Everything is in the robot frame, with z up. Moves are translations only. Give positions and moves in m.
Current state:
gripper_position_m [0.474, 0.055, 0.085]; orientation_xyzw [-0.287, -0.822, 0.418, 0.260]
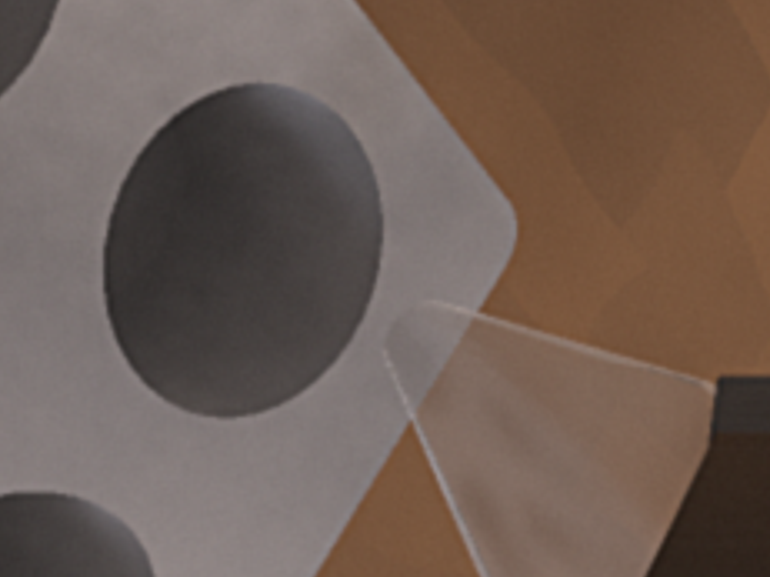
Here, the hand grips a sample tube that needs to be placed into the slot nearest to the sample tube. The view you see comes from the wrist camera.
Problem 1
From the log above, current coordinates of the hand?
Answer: [0.474, 0.055, 0.085]

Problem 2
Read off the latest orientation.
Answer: [-0.287, -0.822, 0.418, 0.260]
